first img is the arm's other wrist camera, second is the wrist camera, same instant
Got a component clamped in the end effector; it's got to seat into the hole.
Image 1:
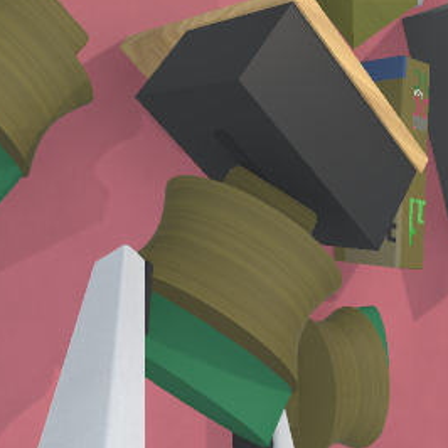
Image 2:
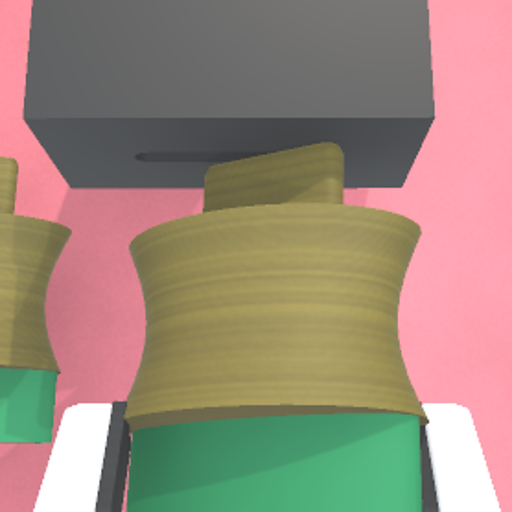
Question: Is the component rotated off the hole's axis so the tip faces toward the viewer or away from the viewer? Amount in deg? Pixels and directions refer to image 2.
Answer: 6° away
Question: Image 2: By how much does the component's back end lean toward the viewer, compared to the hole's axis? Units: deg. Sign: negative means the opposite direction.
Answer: 6
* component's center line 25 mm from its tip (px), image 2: (268, 316)
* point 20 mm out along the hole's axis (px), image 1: (206, 228)
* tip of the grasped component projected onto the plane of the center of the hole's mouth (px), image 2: (272, 150)
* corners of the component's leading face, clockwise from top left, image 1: (238, 164), (317, 214), (311, 219), (233, 170)
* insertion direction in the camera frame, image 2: [0.00, -0.94, 0.35]
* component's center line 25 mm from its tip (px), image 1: (230, 274)
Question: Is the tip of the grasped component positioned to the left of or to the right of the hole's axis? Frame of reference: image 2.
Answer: right
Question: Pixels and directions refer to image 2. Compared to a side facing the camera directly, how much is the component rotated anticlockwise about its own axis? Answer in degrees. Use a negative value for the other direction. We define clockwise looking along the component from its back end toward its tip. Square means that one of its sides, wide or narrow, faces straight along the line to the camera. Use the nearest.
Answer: 32
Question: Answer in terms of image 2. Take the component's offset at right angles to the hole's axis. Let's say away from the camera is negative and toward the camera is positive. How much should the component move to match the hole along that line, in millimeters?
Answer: -3.9 mm
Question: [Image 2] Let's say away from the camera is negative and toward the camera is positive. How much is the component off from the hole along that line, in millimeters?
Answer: +3.9 mm
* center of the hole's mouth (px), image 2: (217, 157)
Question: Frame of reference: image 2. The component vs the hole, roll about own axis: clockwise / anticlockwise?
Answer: anticlockwise
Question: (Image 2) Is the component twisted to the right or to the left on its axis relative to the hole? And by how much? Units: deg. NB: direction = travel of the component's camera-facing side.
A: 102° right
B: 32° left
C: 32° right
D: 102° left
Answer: B
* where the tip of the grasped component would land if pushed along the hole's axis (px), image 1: (277, 188)
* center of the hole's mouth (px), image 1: (247, 165)
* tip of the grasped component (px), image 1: (275, 192)
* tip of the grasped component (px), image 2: (272, 158)
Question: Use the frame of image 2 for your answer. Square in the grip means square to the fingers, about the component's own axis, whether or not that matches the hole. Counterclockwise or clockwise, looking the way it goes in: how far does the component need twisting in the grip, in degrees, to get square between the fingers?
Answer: clockwise, 32 degrees
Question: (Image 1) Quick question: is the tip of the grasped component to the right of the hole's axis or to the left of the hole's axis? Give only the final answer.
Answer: right
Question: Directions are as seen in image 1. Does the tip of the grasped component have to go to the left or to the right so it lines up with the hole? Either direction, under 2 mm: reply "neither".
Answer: left
